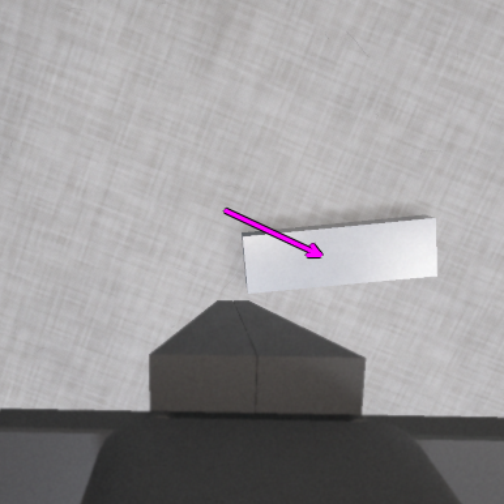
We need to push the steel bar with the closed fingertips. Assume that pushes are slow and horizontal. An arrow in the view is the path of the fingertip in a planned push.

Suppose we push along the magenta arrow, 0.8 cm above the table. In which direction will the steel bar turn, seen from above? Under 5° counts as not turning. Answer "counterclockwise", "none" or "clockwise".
counterclockwise
